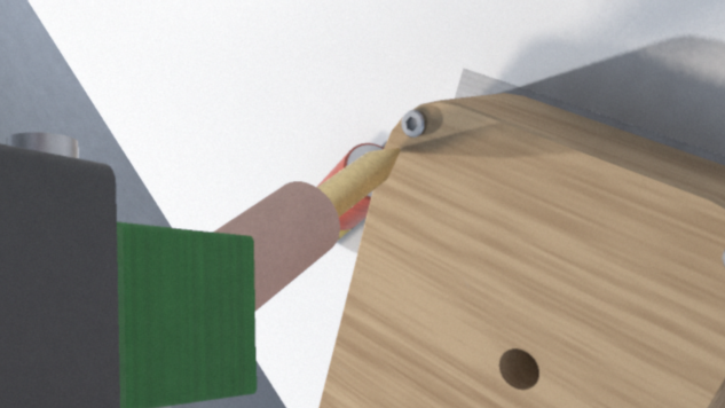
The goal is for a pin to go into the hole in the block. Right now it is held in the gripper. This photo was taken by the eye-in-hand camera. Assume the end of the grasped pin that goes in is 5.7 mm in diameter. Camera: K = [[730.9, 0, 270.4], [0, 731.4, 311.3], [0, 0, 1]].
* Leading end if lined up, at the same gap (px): (518, 369)
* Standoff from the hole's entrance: 0.3 mm
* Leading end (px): (398, 150)

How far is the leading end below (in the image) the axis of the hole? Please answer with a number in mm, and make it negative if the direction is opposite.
-42.4

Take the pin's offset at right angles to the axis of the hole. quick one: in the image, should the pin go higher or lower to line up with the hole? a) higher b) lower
b
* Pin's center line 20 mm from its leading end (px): (340, 193)

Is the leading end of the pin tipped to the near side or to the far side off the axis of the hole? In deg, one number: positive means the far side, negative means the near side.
2

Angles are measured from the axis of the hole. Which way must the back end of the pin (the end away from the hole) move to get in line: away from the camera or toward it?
Away from the camera
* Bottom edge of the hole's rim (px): (526, 389)
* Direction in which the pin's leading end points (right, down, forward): [0.57, -0.48, 0.66]
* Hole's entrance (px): (518, 369)
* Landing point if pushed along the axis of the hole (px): (399, 150)

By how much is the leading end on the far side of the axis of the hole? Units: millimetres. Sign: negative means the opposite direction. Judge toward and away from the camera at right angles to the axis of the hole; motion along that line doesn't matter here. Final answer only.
7.0
